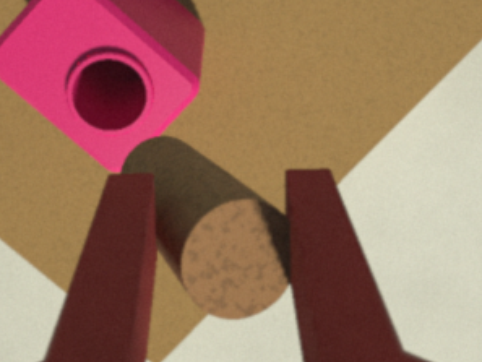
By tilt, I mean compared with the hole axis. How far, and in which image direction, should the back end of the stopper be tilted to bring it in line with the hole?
17° to the left
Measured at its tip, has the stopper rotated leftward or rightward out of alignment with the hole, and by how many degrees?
Leftward, 17°
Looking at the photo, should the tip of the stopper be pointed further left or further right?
It should be pointed further right.
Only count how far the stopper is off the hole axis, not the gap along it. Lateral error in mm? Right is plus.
14.0 mm
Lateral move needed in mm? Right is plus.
-14.0 mm
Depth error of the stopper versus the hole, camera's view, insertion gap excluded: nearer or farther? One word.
nearer
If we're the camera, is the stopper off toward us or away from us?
toward us
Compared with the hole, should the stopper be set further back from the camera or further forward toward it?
Further back
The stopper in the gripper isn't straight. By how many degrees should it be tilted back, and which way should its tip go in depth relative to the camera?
10°, tip toward the camera
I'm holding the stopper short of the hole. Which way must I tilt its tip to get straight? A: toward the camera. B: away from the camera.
A
